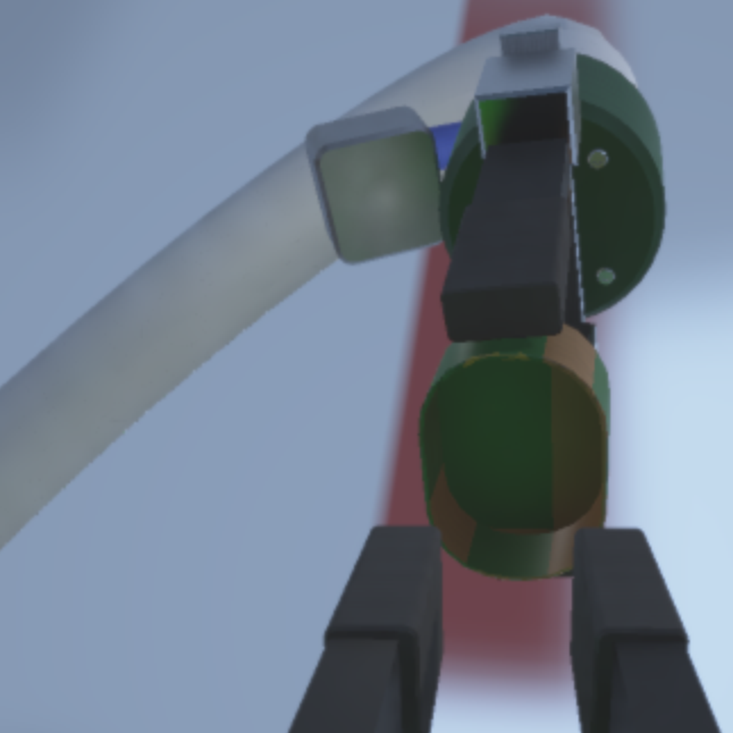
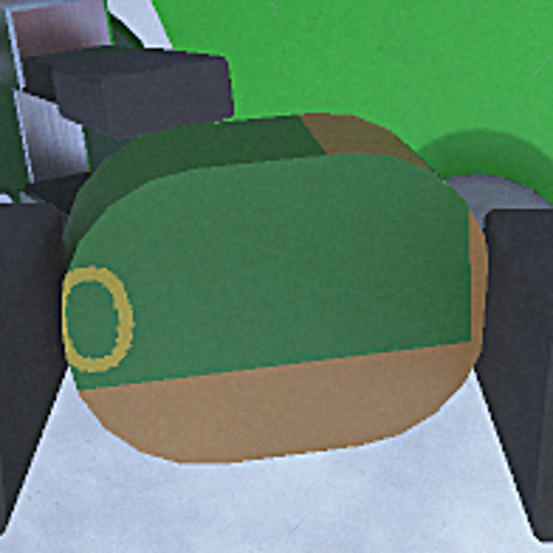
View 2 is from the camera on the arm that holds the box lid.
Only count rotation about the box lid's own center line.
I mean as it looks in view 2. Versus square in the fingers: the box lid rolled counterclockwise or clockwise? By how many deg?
4.4° counterclockwise

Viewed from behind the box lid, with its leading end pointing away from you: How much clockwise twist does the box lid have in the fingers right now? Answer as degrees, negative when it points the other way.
-4.4

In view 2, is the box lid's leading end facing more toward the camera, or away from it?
Away
